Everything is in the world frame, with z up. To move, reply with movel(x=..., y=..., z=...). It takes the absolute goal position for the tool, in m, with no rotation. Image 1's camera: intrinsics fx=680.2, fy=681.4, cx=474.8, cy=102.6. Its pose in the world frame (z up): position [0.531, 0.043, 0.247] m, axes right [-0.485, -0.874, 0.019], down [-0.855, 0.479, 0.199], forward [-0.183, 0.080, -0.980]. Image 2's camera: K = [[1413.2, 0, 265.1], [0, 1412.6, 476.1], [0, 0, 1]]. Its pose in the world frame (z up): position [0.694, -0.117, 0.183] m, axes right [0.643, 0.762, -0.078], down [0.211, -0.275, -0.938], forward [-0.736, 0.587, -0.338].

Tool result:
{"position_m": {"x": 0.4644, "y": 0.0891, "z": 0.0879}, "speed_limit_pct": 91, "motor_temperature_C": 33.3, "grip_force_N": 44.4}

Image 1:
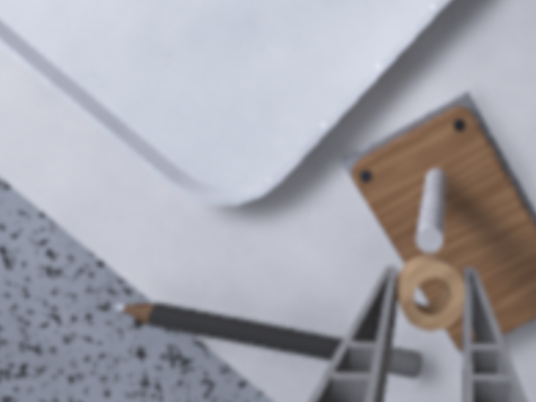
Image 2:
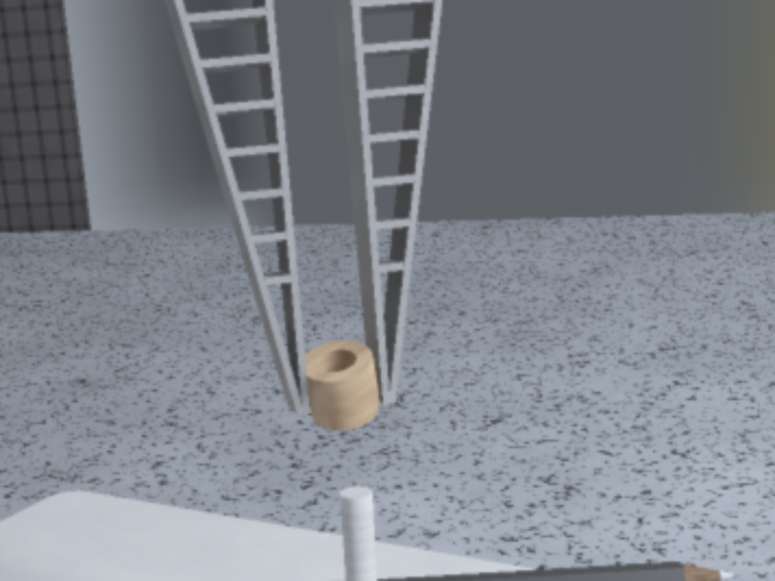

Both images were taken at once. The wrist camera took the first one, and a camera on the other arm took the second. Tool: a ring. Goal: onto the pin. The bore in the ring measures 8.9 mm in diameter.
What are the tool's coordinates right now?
{"x": 0.4644, "y": 0.0891, "z": 0.0879}
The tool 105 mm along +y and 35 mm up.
movel(x=0.4644, y=0.1941, z=0.1229)
